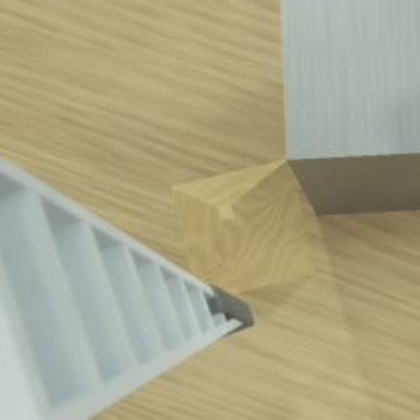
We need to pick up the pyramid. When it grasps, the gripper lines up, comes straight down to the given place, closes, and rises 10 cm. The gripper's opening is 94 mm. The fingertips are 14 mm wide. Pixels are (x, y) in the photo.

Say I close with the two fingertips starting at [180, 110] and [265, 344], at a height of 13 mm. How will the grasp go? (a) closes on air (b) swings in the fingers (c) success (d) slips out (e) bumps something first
d
